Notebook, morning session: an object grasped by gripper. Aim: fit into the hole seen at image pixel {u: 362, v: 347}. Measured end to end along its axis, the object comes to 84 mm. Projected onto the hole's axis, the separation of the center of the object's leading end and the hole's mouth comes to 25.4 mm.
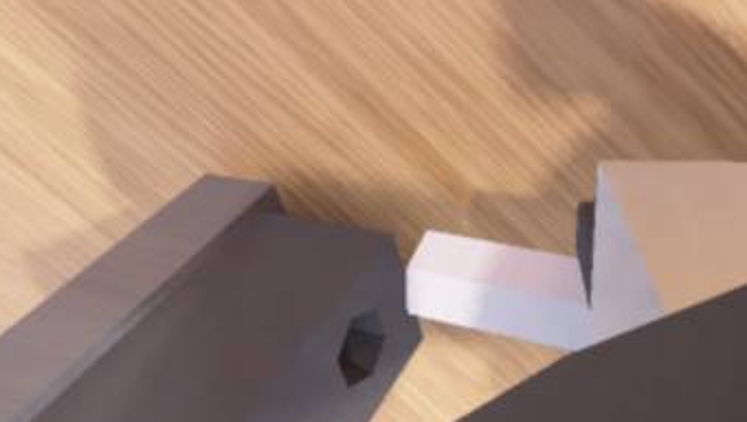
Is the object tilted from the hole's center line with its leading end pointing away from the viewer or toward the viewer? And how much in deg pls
2° toward
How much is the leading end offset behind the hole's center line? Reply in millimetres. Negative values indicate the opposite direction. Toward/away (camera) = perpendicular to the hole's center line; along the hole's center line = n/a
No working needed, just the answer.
-28
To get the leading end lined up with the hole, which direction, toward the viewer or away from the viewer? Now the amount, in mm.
28 mm away
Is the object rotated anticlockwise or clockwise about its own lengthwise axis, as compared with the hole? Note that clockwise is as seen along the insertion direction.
Clockwise
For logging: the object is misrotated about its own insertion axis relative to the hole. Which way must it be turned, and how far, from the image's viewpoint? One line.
counterclockwise 19 degrees
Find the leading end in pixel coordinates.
(428, 274)
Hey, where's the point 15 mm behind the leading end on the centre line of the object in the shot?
(519, 293)
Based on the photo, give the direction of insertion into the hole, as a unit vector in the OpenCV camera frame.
[-0.93, -0.13, 0.35]
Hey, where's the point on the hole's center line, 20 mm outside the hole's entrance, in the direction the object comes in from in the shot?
(450, 368)
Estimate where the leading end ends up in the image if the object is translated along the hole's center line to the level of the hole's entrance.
(294, 249)
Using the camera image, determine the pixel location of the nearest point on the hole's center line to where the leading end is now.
(476, 375)
